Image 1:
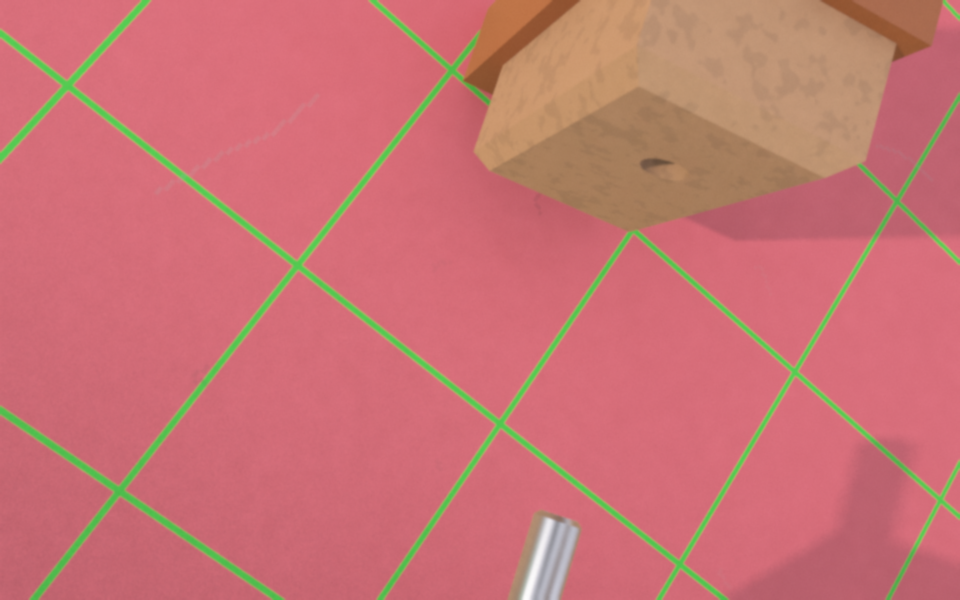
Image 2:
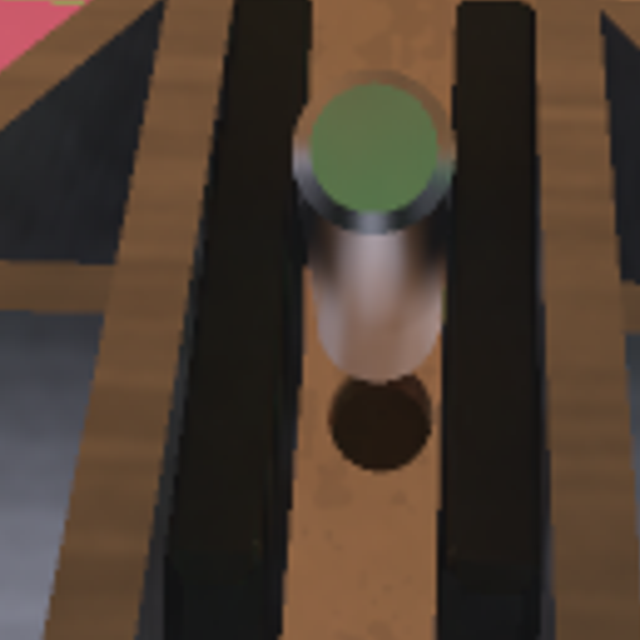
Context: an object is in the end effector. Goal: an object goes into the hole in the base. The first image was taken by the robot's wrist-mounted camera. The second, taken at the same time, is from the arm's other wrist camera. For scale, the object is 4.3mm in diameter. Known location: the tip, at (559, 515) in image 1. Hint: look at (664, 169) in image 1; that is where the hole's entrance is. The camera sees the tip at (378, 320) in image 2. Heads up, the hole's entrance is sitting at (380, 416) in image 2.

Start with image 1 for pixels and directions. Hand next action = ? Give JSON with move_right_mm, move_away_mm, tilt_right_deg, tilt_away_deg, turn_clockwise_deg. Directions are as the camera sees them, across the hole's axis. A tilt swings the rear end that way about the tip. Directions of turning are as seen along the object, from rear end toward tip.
{"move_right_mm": 0.0, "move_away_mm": 0.0, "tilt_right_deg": 0, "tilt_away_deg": 0, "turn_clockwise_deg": 0}
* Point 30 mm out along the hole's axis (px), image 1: (567, 487)
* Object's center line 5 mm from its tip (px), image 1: (542, 573)
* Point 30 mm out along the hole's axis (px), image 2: (378, 327)
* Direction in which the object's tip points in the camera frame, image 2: [-0.02, 0.37, 0.93]
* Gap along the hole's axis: 32.5 mm
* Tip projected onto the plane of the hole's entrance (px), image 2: (380, 417)
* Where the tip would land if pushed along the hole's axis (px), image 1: (664, 169)
